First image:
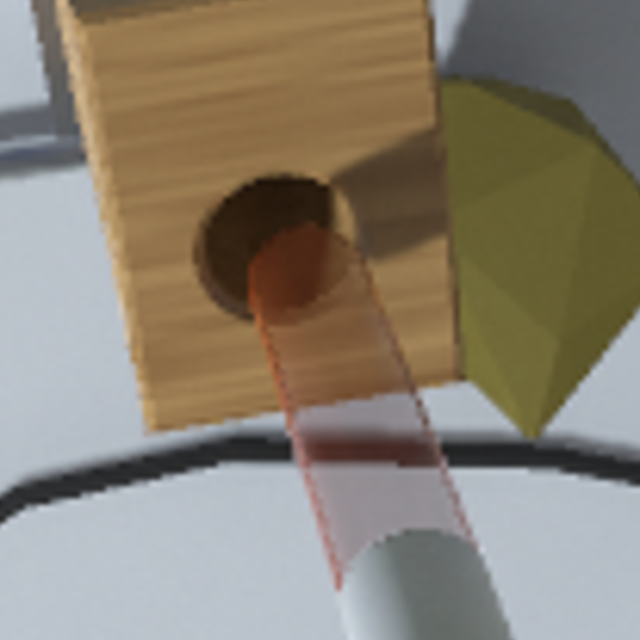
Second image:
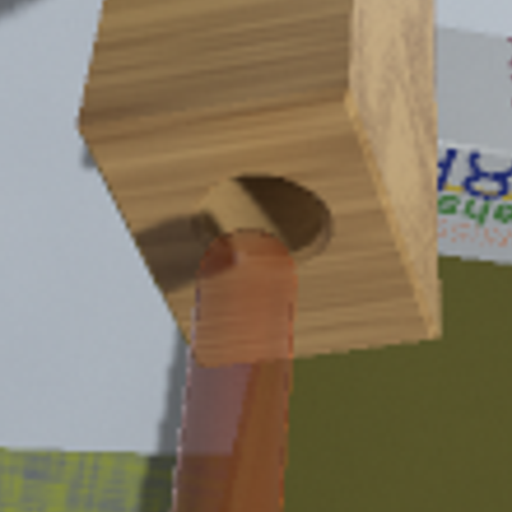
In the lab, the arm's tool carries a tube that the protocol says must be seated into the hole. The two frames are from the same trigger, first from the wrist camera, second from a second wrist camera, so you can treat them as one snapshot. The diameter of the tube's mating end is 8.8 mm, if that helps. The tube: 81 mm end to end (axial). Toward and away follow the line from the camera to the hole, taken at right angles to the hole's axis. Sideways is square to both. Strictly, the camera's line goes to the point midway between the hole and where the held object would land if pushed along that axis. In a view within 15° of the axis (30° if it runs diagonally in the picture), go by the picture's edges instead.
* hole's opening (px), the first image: (282, 248)
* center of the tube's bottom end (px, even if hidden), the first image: (299, 258)
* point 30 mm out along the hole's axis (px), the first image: (361, 477)
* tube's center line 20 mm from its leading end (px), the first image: (351, 405)
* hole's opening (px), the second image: (261, 223)
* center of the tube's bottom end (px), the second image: (251, 241)
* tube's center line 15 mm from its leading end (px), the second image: (239, 372)
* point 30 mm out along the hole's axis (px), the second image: (237, 498)
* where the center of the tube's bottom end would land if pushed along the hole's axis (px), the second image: (252, 225)
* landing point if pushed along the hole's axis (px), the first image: (294, 245)
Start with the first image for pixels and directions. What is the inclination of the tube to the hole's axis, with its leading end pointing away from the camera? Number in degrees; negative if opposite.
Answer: 0
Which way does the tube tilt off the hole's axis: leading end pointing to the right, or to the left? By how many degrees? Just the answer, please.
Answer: 0°
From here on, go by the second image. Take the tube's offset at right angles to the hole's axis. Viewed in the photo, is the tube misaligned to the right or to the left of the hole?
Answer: Left
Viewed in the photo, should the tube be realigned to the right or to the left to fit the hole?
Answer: Right
